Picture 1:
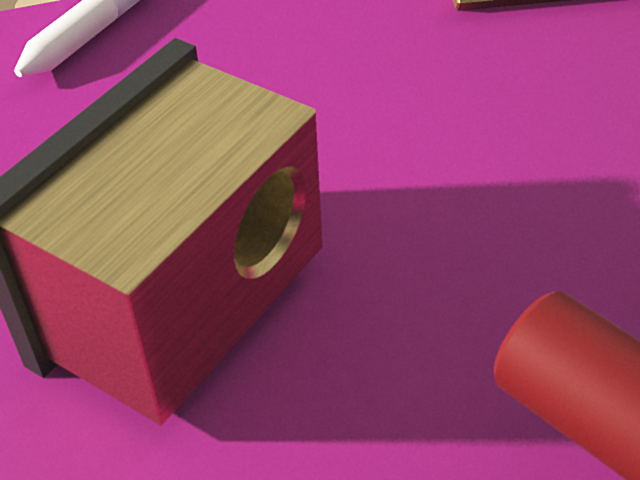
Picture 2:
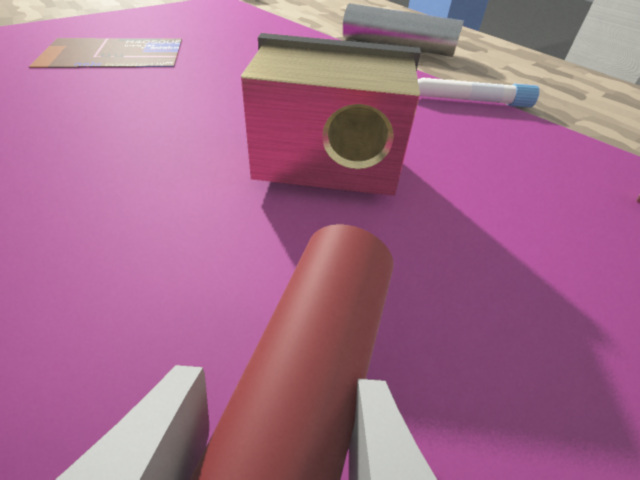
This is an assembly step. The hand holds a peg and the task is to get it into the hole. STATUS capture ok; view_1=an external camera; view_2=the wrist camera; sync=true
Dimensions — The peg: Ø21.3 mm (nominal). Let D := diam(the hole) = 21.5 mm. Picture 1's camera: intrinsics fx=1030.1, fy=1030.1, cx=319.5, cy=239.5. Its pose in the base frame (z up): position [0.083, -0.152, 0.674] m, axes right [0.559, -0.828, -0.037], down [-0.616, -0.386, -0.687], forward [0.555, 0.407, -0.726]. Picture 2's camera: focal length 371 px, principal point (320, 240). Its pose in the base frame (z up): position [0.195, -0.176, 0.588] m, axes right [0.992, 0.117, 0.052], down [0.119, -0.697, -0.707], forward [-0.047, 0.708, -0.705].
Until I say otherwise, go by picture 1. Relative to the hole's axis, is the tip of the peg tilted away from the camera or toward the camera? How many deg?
away, 7°

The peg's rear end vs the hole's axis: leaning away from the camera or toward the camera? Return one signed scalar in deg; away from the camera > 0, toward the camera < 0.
-7

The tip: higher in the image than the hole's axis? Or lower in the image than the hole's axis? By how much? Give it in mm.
higher, 1.2 mm

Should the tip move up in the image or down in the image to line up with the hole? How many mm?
down, 1.2 mm

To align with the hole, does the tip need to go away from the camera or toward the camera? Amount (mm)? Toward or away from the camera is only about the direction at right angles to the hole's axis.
toward, 0.1 mm

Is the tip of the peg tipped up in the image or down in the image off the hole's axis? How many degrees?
up, 9°
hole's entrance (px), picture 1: (271, 223)
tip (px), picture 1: (526, 335)
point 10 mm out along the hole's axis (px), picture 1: (311, 241)
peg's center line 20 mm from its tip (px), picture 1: (618, 398)
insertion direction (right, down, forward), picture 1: [-0.83, -0.39, 0.41]
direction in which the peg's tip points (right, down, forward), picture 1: [-0.70, -0.50, 0.51]
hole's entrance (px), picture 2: (357, 138)
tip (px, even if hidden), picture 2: (350, 254)
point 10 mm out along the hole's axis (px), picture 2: (356, 153)
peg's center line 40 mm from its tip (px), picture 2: (291, 416)
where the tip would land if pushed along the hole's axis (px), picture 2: (360, 137)
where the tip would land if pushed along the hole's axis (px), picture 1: (273, 218)
